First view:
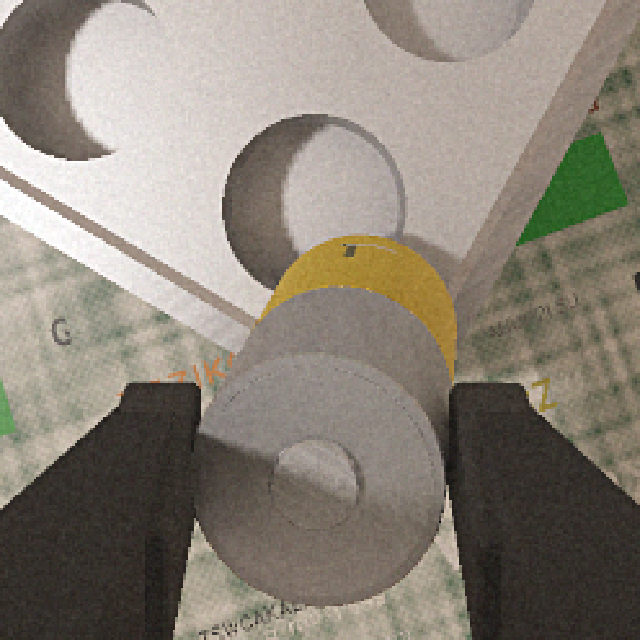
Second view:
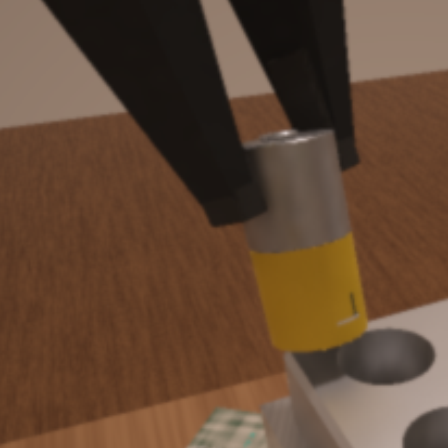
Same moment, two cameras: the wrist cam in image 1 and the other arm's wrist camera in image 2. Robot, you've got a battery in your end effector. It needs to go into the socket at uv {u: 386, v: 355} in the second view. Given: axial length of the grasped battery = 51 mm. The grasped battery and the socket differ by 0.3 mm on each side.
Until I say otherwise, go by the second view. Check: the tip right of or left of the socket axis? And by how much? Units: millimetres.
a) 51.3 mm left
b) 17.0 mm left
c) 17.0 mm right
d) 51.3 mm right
b
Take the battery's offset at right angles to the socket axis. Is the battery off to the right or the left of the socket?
It's off to the left.
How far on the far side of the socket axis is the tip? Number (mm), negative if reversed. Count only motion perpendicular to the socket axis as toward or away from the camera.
5.2
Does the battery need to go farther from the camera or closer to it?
Closer to the camera, by 5.2 mm.
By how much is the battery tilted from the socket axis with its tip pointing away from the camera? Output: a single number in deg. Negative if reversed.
-13
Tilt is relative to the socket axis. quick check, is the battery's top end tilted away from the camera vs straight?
yes
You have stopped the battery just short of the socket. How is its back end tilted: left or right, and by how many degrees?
Left, 5°
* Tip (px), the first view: [362, 326]
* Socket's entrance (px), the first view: [314, 206]
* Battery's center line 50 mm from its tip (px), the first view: [315, 482]
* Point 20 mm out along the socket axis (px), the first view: [312, 205]
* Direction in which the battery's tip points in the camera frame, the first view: [0.09, -0.06, 0.99]
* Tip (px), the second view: [320, 333]
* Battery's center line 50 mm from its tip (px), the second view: [279, 138]
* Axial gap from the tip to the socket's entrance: 5.1 mm
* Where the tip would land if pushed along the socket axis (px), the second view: [322, 349]
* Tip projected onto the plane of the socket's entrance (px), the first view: [361, 323]
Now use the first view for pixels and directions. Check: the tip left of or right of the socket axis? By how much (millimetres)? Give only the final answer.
Right, 6.8 mm
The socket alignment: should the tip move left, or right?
Left
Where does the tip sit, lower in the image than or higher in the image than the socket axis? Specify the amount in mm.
Lower, 16.4 mm
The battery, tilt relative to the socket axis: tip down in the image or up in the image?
Up
